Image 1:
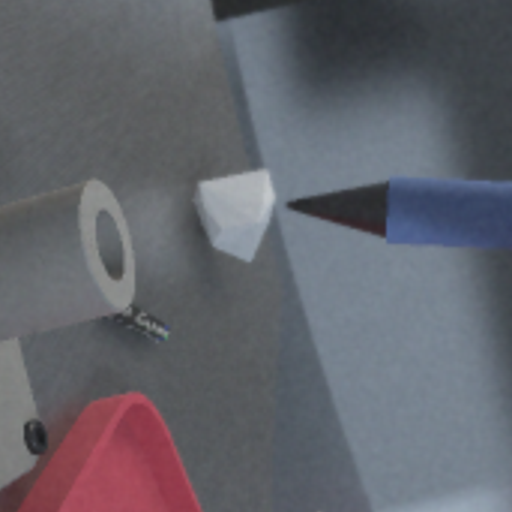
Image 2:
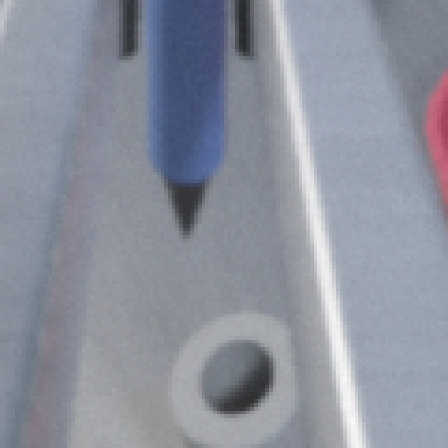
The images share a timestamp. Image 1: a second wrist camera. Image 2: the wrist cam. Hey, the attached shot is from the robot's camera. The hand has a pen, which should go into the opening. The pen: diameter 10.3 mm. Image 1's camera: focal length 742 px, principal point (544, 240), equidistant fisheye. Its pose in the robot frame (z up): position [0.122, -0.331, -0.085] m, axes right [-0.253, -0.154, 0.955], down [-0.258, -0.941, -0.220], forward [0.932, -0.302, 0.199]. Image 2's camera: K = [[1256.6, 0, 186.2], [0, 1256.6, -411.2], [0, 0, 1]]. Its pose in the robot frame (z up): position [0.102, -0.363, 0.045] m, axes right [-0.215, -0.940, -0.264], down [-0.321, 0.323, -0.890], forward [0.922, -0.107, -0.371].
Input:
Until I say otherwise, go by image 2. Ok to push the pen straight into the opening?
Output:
No. Tilt the pen's tail end 14 degrees left and 6 degrees away from the camera, pivoting on its leading end. Then guide it straight in.
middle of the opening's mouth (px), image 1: (110, 245)
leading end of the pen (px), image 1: (286, 204)
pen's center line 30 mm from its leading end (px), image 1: (479, 214)
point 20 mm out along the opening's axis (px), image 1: (225, 216)
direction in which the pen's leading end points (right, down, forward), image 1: [-0.98, -0.05, -0.19]
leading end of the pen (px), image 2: (186, 234)
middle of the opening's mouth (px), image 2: (236, 376)
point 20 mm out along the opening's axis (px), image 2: (201, 284)
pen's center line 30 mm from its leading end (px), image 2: (186, 71)
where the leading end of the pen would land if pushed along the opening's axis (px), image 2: (239, 375)
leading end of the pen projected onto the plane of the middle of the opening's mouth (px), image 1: (111, 247)
